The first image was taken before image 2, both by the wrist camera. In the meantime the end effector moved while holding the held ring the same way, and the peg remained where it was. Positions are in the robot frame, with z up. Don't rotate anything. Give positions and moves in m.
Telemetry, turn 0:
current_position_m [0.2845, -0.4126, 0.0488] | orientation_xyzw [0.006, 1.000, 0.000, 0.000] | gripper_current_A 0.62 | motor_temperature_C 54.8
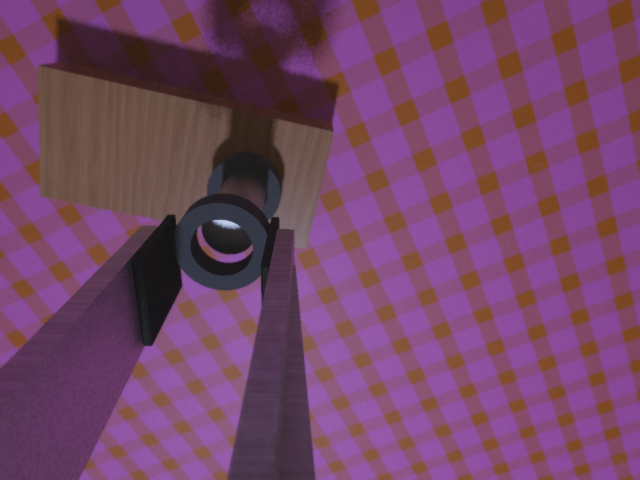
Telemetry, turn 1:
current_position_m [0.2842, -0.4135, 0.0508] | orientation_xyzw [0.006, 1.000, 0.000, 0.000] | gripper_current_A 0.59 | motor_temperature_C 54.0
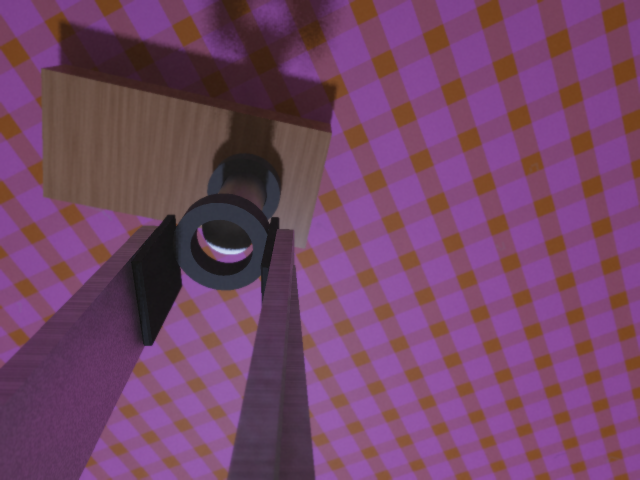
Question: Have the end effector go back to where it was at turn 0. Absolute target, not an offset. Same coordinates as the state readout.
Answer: [0.2845, -0.4126, 0.0488]
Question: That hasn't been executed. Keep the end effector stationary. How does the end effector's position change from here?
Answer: [0.0000, 0.0000, 0.0000]
